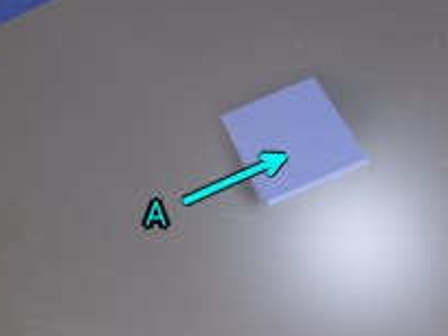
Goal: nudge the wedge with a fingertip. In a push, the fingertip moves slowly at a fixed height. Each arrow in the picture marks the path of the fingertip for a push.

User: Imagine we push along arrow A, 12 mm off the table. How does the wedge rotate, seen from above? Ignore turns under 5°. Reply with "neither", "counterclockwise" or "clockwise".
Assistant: neither
